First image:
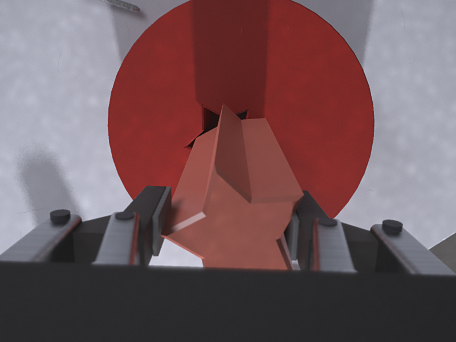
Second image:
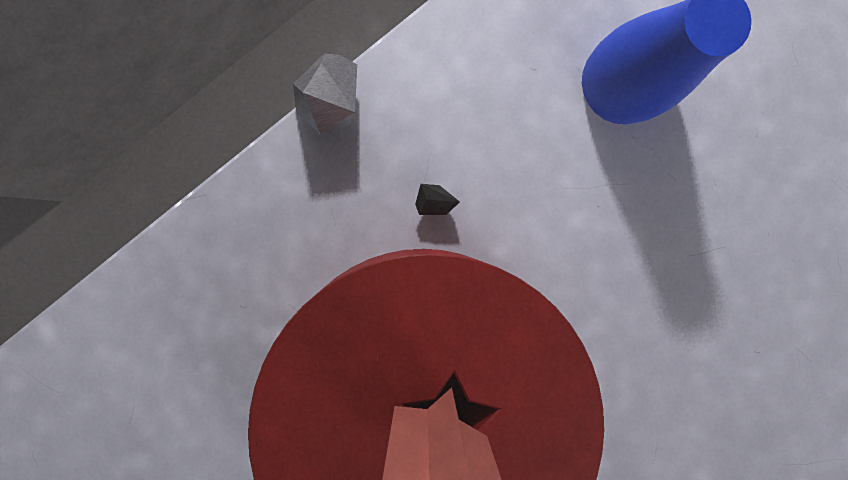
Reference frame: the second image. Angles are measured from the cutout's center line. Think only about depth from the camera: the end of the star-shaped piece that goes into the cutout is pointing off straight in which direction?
Away from the camera
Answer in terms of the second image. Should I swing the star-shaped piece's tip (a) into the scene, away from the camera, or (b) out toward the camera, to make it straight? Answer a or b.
b
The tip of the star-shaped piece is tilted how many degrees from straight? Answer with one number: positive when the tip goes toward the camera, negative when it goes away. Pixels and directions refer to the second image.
-2°
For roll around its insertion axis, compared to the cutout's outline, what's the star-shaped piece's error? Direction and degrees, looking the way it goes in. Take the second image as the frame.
Clockwise 14°
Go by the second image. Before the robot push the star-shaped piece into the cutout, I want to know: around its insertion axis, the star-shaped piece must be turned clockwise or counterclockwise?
Counterclockwise
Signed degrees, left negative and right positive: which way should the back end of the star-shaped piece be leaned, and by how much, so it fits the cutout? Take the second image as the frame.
+3°
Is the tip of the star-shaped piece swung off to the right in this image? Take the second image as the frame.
Yes.
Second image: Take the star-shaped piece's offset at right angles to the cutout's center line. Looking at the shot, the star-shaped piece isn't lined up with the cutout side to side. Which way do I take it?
Right
